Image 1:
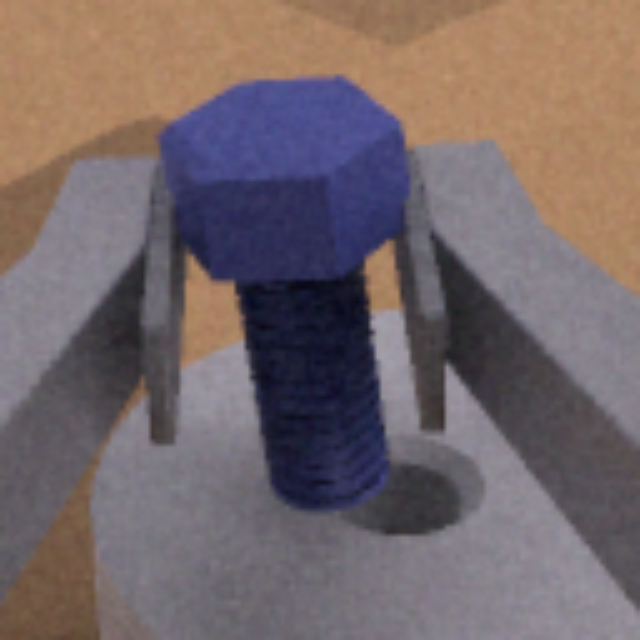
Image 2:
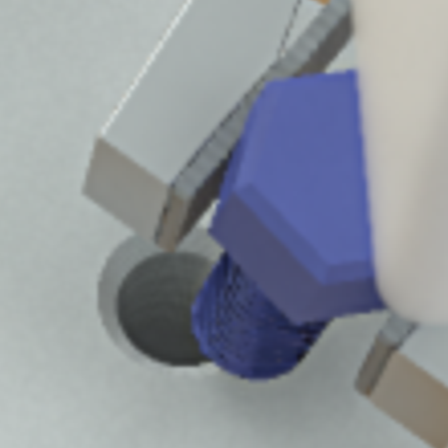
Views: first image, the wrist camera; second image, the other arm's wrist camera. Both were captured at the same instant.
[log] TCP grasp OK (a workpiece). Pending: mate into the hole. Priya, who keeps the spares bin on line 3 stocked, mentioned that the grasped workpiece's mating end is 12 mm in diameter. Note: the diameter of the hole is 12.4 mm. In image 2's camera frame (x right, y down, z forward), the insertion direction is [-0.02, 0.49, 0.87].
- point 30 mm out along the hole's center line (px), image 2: (218,150)
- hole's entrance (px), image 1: (401,483)
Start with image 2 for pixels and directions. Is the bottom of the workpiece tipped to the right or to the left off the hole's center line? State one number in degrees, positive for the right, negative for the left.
-7
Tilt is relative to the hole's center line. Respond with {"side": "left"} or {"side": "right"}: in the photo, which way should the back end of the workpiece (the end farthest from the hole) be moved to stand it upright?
{"side": "left"}
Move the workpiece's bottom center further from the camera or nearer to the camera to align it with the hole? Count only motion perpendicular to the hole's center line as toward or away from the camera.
further
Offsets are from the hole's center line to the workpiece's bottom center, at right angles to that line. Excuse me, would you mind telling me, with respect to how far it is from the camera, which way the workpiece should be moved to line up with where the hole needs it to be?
Farther from the camera
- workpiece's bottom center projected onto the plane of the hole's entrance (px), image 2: (249,331)
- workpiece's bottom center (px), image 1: (330,477)
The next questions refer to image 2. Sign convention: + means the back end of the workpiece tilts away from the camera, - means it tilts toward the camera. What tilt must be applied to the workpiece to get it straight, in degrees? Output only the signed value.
+3
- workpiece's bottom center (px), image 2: (251,323)
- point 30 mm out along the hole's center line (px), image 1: (414,215)
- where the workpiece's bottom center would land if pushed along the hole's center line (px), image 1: (329,492)
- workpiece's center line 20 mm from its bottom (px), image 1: (303,303)
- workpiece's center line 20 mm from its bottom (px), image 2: (303,247)
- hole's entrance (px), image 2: (182,299)
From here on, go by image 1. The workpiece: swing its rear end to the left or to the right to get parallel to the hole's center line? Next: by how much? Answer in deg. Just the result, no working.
8° right
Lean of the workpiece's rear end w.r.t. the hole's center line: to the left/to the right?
left
